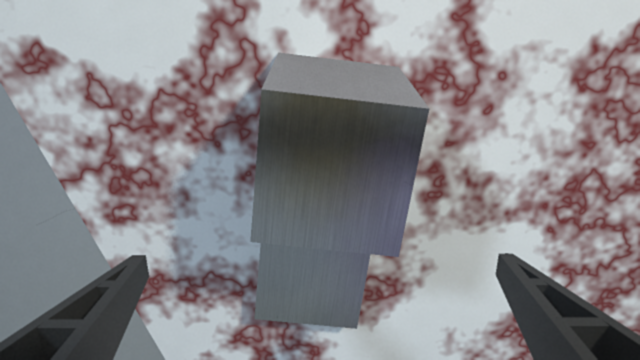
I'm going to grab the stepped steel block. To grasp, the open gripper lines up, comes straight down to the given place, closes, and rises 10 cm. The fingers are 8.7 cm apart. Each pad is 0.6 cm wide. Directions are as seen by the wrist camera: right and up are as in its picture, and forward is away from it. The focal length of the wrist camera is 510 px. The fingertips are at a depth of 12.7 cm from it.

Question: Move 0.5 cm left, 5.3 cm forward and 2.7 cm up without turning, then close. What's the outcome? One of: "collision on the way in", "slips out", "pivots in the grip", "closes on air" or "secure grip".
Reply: secure grip

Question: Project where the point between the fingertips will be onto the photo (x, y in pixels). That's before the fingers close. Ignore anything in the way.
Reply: (307, 163)

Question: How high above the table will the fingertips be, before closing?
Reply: 1.5 cm

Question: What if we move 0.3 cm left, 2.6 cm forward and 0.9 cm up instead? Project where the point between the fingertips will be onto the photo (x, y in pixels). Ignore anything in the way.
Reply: (312, 220)

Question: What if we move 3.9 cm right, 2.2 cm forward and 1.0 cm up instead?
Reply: (454, 219)

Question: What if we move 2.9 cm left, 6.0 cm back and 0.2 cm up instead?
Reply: (101, 324)
